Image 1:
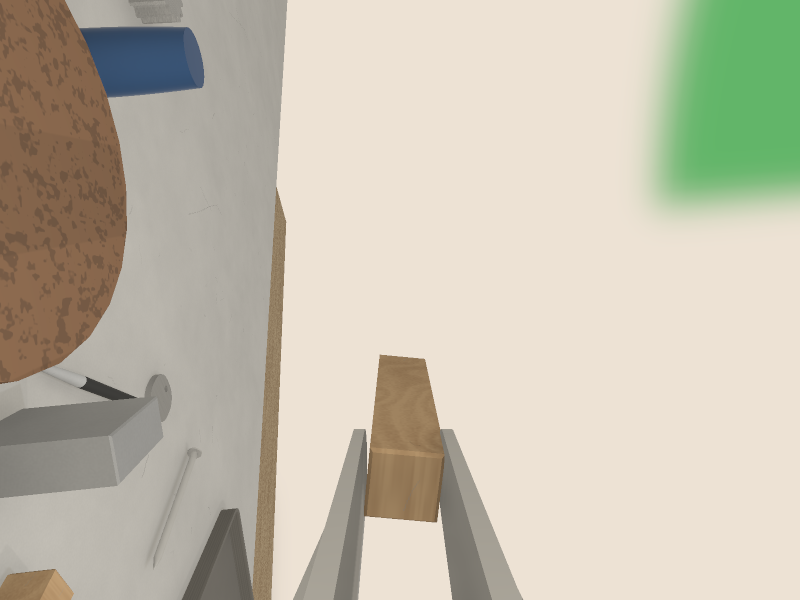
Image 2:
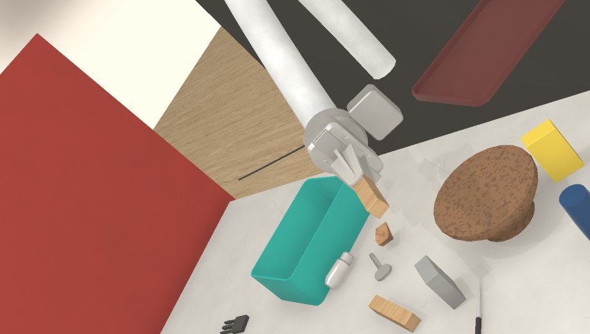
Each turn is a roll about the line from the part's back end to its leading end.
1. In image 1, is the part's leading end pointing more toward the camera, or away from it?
away
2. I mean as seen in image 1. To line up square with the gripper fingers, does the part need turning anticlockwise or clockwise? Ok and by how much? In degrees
anticlockwise, 6 degrees
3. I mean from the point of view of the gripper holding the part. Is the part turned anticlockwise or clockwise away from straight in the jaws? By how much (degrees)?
clockwise, 6 degrees
